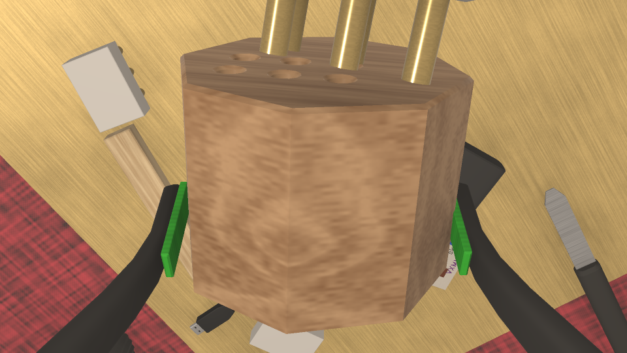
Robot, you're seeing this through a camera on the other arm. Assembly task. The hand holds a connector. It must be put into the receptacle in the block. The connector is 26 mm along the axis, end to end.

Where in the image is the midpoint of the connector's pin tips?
[347, 64]

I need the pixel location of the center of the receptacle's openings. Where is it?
[290, 67]

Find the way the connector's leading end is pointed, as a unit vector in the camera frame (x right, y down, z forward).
[-0.18, 0.94, 0.28]

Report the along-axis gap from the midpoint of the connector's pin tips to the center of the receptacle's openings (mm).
7.9

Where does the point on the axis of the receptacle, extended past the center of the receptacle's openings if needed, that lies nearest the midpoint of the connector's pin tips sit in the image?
[290, 31]

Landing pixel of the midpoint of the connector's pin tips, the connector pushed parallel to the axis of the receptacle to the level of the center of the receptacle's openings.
[344, 107]

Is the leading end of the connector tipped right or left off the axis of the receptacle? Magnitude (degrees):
8 degrees left

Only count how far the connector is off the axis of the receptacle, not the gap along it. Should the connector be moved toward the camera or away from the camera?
away from the camera

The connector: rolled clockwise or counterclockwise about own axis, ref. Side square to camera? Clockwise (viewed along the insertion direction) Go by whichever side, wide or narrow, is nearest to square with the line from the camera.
clockwise

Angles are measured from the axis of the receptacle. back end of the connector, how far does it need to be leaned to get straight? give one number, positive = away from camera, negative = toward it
-8°

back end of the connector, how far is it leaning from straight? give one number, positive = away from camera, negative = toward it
+8°
